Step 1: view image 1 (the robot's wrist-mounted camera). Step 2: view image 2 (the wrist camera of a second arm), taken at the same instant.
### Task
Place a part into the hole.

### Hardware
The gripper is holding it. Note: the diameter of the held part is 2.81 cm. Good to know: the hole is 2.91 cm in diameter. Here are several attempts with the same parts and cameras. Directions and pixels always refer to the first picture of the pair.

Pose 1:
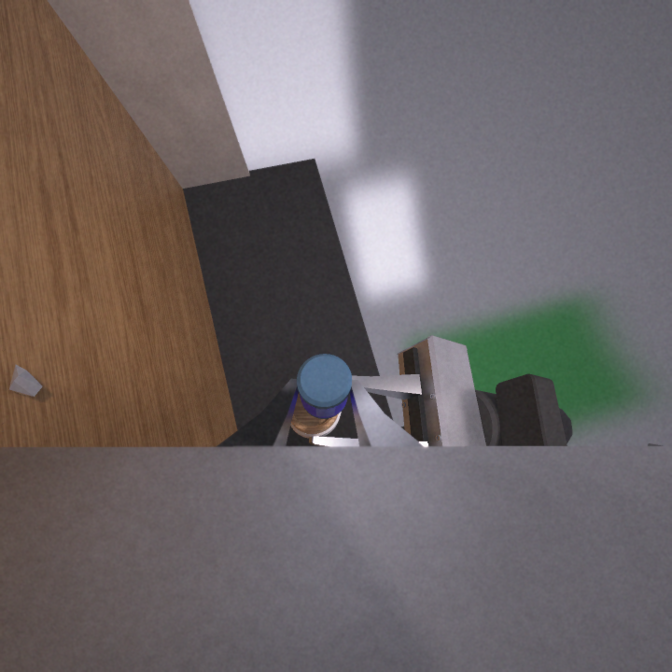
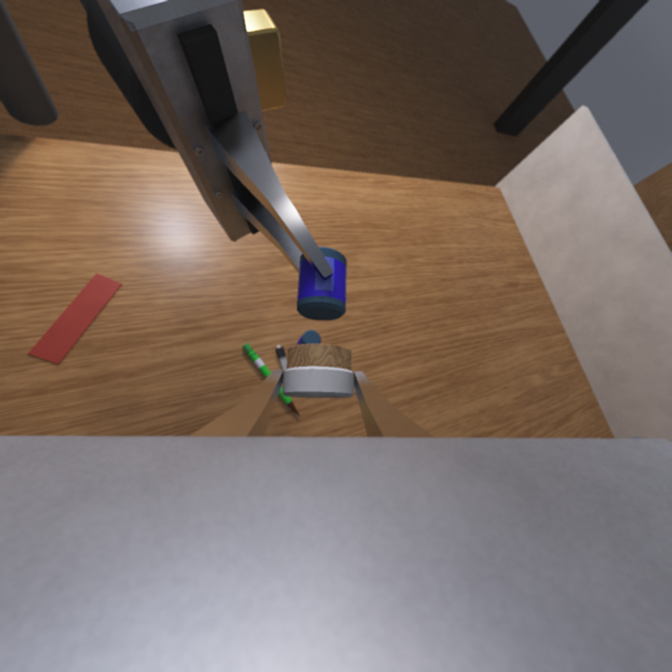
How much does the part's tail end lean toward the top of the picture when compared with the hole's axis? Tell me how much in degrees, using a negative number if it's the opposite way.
0
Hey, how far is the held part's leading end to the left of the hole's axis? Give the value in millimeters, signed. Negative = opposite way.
-7.4
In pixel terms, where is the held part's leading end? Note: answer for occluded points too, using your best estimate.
x=324, y=396
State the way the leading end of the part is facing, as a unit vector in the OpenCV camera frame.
[-0.08, 0.44, 0.89]

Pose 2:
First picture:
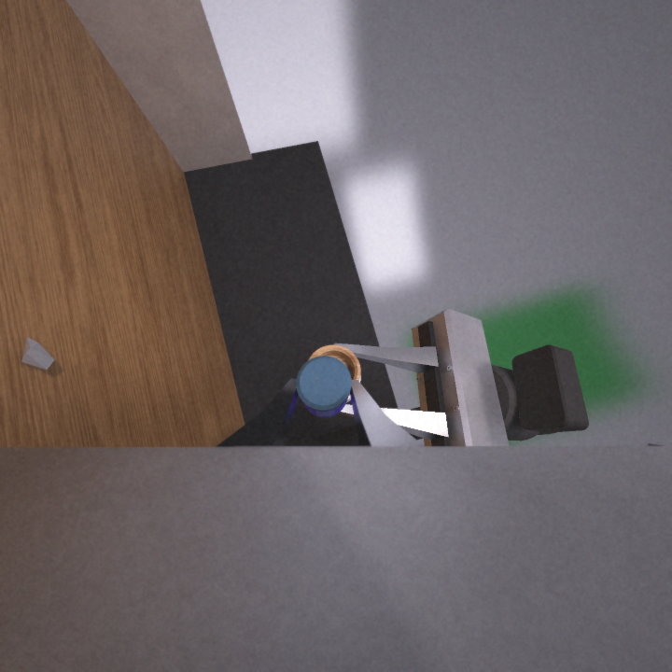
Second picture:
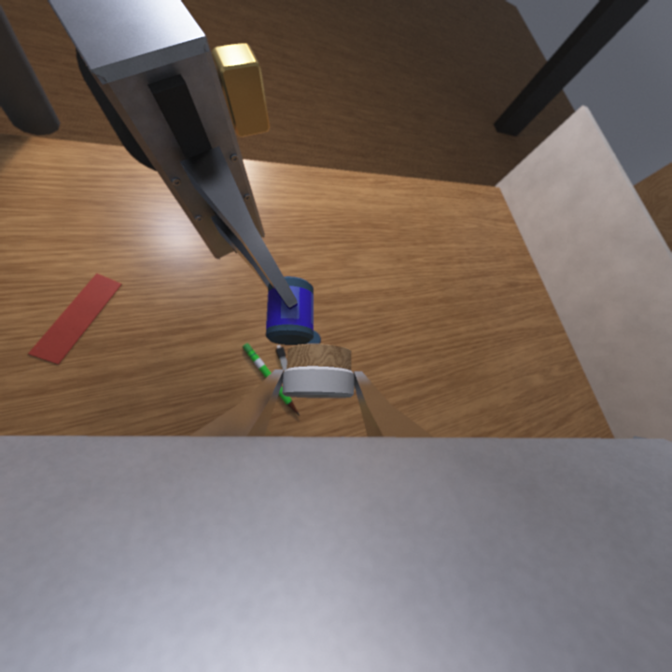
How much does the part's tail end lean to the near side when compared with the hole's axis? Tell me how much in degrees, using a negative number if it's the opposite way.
2
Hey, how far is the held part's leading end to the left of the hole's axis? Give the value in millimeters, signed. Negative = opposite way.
4.0
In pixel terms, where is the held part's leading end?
x=325, y=394
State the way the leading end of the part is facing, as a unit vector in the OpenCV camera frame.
[-0.06, 0.37, 0.93]
